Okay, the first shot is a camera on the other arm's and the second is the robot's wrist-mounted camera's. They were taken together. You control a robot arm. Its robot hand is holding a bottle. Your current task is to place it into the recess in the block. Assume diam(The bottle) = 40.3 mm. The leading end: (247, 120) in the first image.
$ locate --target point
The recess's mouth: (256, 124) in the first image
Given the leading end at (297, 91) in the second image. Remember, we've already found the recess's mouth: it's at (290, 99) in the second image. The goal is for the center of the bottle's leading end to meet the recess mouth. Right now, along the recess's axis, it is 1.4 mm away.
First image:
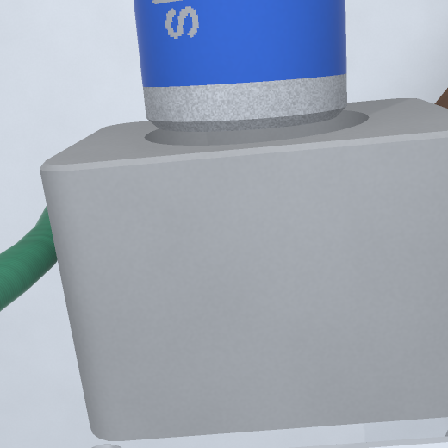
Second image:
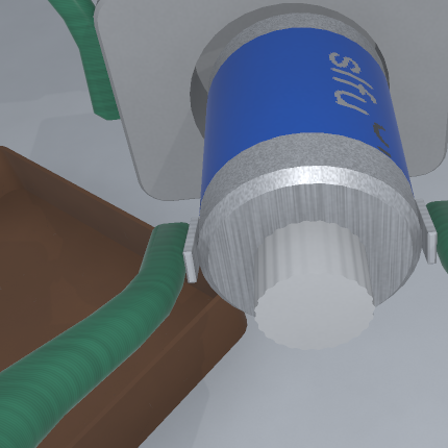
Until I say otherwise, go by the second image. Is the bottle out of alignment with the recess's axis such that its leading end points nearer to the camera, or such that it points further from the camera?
Nearer
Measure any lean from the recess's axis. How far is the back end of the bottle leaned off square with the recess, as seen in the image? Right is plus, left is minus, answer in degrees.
-1.6°
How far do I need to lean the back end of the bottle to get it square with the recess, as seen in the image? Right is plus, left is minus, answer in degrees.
1.6°
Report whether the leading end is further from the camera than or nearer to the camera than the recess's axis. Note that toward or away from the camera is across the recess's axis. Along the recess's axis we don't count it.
Nearer
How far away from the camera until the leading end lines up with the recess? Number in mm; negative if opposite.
3
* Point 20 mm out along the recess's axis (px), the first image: (247, 23)
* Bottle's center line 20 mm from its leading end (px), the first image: (240, 16)
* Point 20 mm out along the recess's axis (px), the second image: (296, 149)
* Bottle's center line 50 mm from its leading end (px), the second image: (309, 246)
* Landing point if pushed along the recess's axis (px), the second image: (296, 88)
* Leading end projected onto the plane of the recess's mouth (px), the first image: (247, 127)
